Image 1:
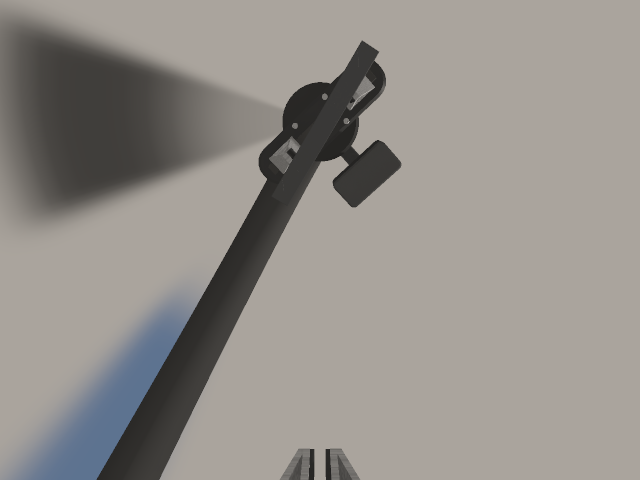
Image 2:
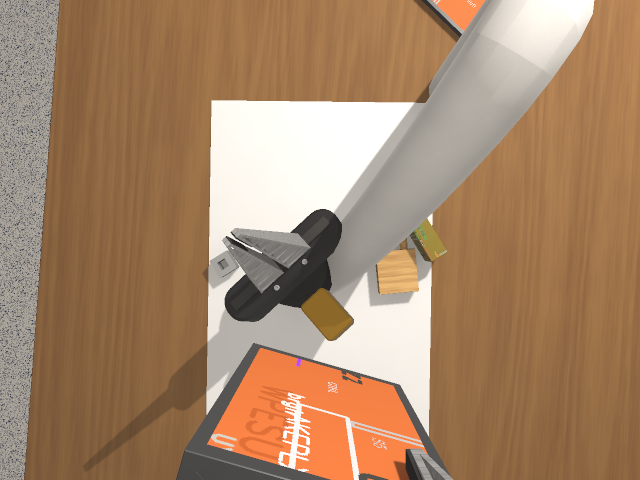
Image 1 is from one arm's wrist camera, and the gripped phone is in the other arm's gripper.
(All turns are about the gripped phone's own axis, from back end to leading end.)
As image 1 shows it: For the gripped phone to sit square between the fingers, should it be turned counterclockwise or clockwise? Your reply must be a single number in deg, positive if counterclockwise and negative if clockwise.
-15.9
